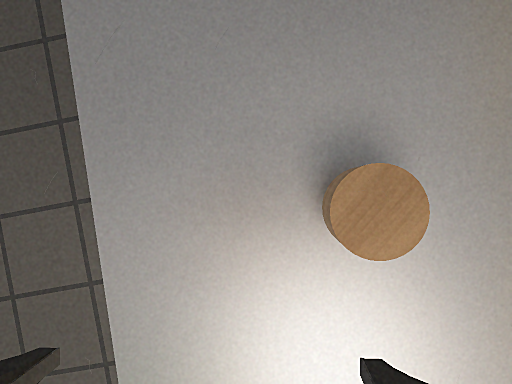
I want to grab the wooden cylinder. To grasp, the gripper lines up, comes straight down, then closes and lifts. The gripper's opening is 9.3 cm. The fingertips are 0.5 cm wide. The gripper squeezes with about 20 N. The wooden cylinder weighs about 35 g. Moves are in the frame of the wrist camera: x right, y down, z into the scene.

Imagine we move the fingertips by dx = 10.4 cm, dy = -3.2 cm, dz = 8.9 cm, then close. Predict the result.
A finger hits the wooden cylinder on the way in.

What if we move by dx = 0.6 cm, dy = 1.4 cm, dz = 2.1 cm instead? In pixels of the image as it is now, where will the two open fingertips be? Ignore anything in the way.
(105, 370) and (361, 380)

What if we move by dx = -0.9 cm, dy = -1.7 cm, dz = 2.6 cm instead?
(68, 284) and (316, 290)
